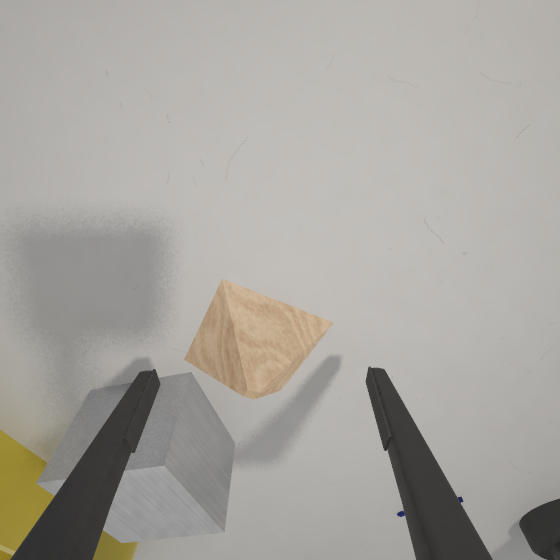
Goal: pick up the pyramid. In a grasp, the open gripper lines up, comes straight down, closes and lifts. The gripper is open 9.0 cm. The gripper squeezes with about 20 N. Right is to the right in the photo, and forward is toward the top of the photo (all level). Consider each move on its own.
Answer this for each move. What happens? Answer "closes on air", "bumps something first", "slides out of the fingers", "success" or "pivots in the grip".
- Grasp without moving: slides out of the fingers
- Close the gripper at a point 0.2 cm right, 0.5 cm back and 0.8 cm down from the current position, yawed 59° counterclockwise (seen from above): slides out of the fingers
